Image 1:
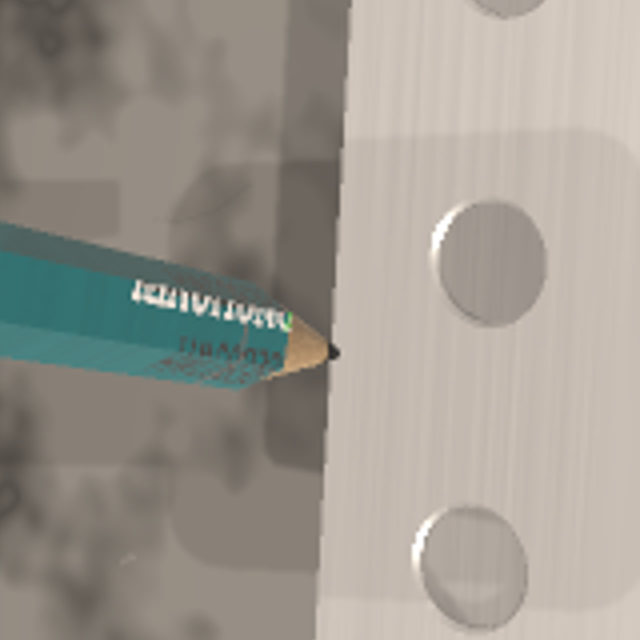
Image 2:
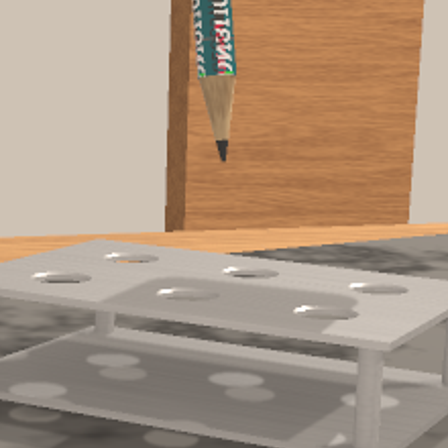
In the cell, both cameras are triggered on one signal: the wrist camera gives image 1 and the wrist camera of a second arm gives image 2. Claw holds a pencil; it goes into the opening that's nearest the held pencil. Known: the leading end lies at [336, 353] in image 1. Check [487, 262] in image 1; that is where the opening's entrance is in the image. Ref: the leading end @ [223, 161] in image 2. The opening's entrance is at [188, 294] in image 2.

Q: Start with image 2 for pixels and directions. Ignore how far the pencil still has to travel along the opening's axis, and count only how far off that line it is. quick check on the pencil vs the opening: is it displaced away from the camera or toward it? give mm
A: toward the camera, 2.6 mm

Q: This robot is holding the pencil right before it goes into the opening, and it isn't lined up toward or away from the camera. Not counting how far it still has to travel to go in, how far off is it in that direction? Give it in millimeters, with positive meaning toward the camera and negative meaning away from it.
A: +2.6 mm

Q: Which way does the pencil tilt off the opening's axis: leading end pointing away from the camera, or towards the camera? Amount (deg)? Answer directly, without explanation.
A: 10.2° towards

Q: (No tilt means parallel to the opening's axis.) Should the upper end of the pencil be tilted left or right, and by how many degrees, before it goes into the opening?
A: Right, 6.4 degrees
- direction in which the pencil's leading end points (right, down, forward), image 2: [0.07, 0.99, 0.08]
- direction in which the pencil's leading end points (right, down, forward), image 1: [0.39, 0.17, 0.90]
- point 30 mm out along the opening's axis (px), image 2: [192, 153]
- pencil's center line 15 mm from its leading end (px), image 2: [218, 88]
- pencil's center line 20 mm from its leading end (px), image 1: [230, 333]
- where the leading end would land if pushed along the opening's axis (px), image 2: [218, 297]
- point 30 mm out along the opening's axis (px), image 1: [327, 276]
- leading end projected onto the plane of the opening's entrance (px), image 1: [488, 330]

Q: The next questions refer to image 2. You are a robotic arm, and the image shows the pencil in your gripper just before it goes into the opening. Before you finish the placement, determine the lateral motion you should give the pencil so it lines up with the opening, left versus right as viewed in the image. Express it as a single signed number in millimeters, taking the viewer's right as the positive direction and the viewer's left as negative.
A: -6.5 mm
